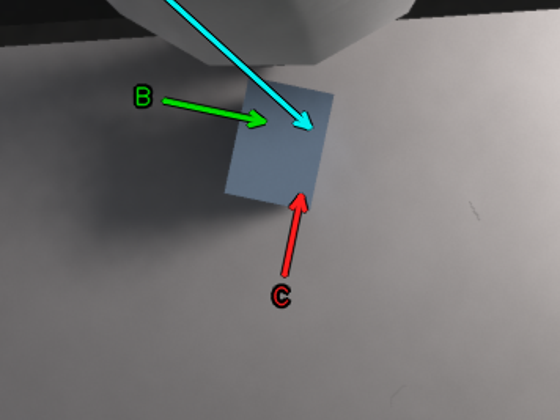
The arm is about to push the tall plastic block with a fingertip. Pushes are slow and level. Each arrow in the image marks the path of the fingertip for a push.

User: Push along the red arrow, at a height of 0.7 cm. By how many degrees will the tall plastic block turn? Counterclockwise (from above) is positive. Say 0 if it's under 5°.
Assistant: 16
